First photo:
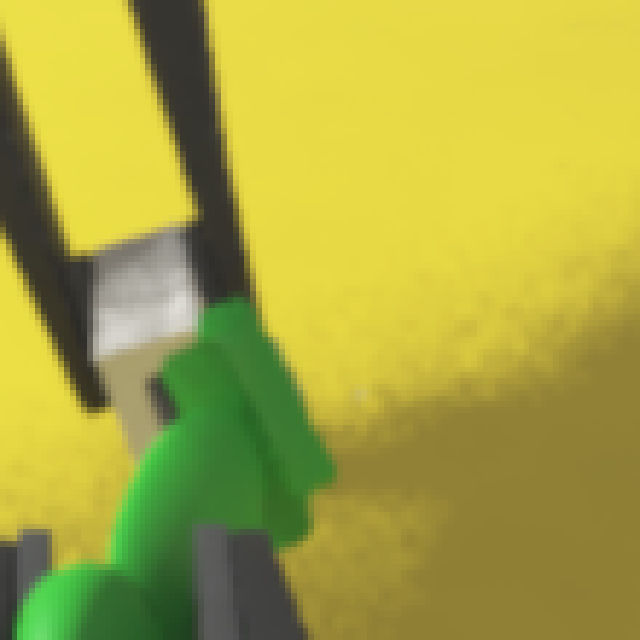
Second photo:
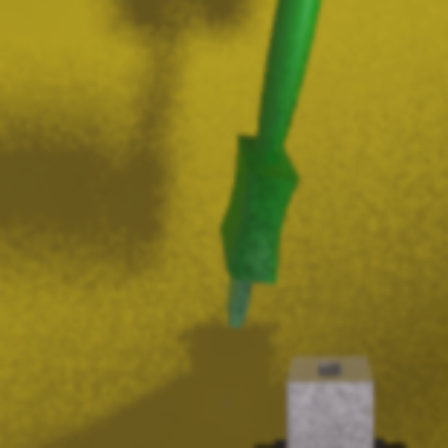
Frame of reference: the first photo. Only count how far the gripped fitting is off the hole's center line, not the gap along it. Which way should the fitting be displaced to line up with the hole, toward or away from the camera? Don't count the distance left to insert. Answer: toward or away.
away
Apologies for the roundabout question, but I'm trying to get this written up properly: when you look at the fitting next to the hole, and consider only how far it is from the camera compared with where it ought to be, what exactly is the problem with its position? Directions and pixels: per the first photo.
It's too close to the camera
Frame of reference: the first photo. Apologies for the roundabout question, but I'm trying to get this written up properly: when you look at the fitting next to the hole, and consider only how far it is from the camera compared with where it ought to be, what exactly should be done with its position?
Move it farther from the camera
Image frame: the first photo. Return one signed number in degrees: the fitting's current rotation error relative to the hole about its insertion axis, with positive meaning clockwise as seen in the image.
-11
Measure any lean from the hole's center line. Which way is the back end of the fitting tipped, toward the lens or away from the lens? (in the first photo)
Toward the lens
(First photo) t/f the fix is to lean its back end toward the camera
false
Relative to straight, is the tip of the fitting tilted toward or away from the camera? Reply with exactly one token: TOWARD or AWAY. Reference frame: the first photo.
AWAY
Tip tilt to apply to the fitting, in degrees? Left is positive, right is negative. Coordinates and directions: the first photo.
+15°
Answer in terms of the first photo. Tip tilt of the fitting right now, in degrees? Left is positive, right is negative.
-15°
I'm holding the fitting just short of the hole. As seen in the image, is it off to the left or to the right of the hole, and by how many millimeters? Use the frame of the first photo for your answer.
To the right, 10 mm
